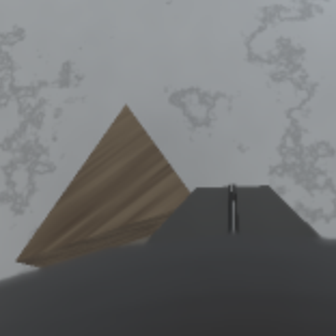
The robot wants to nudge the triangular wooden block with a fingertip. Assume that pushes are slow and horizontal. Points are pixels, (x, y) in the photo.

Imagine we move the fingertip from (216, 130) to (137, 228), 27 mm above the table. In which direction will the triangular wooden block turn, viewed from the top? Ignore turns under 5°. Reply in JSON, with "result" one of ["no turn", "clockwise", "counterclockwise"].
{"result": "clockwise"}
